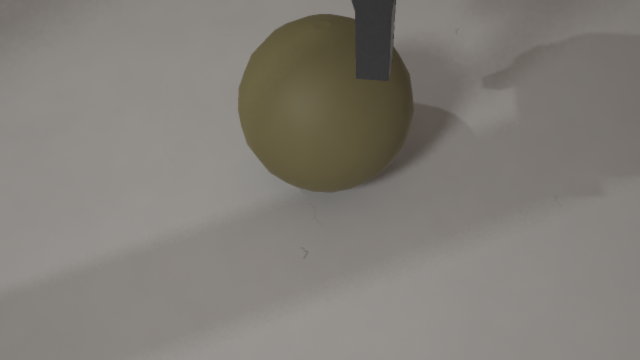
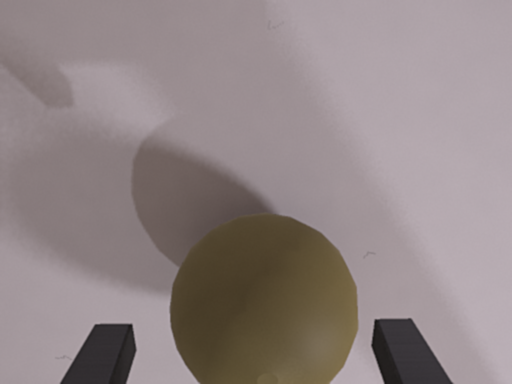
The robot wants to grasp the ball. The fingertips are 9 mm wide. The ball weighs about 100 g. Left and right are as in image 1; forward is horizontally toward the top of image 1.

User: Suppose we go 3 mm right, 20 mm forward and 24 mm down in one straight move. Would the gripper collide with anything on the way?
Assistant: Yes
